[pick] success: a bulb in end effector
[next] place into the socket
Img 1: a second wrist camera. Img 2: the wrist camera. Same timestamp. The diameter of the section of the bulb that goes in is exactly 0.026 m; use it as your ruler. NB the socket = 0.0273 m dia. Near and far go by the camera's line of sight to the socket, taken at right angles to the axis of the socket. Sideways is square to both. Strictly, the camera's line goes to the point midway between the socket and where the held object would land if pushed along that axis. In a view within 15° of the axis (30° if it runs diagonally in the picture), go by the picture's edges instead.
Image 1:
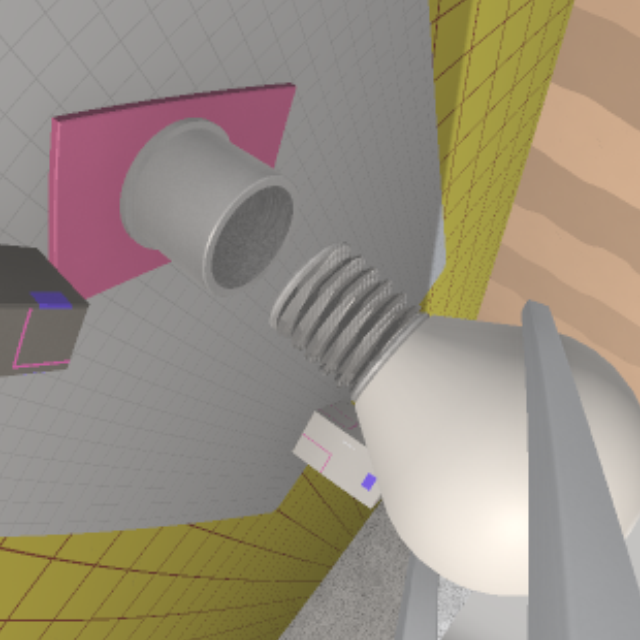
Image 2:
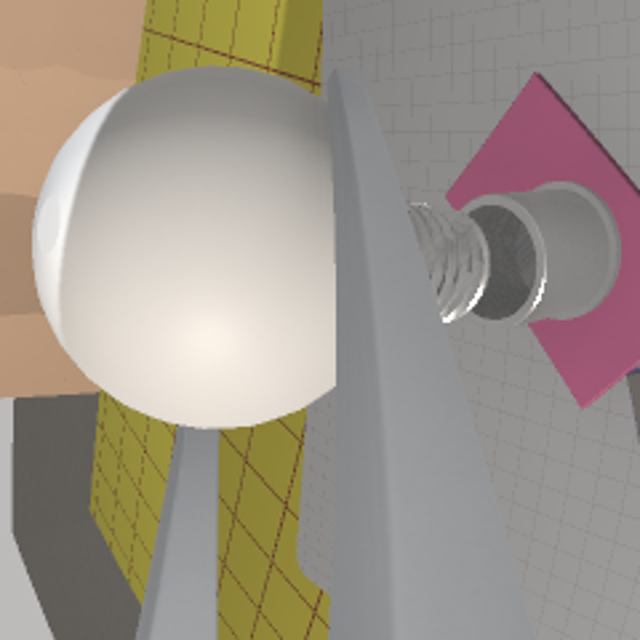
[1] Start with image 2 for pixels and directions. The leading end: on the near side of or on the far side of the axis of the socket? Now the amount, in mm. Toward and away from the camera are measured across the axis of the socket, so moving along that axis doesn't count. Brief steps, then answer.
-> Image 2: leading end at [443, 265], socket at [490, 262]
Image 1: leading end at [307, 282], socket at [254, 238]
Let g be the gap along the axis, d the offset away from image 2's camera, and s the offset downward in image 2
s ≈ -0.9 mm
In image 2 it looks 10.1 mm out along the axis: 0.66 g + 0.75 d = 10.1
In image 1 it looks 15.3 mm out along the axis: 0.86 g - 0.05 d - 0.51 s = 15.3
Solving: g = 17.2 mm, d = -1.6 mm
Answer: 1.6 mm to the near side
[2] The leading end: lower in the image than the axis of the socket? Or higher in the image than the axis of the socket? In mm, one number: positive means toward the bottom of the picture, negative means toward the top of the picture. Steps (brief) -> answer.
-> Leading end at [443, 265], socket at [490, 262]
Gap along the axis ≈ 17.1 mm
Pushed straight in, it lands at [495, 258]
Its miss has a component of 3.9 px toward the top of the picture
Scale that way ≈ 4.24 px/mm
Offset = 3.9 / 4.24 = 0.9 mm
Answer: -0.9
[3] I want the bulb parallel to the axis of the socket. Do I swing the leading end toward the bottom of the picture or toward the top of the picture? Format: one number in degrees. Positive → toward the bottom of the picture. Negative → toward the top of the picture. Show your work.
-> Leading end at [443, 265]
50 mm back along its center line: [264, 252]
If it were straight, that would be at [241, 287]
The difference has a component of 32.4 px toward the top of the picture
At about 5.69 px/mm, that's 32.4 / 5.69 = 5.7 mm
Its tail end leans asin(5.7 / 50) = 7° that way, so its leading end points toward the bottom of the picture
Answer: -7
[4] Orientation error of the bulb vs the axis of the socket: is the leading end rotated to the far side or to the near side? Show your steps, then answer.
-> Leading end at [443, 265]
50 mm back along its center line: [264, 252]
If it were straight, that would be at [241, 287]
The difference has a component of 21.5 px to the near side
At about 2.92 px/mm, that's 21.5 / 2.92 = 7.4 mm
Its tail end leans asin(7.4 / 50) = 9° that way, so its leading end points to the far side
Answer: Far side
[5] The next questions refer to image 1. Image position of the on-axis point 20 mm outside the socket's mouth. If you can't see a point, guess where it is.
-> [319, 283]
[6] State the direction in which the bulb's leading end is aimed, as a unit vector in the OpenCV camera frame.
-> [-0.76, -0.64, 0.10]
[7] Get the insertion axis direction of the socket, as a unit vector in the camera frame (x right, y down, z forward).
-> [-0.84, -0.51, 0.21]
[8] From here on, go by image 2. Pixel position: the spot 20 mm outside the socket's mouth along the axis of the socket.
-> [429, 271]
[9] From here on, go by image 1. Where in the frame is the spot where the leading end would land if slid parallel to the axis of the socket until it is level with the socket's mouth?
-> [252, 245]
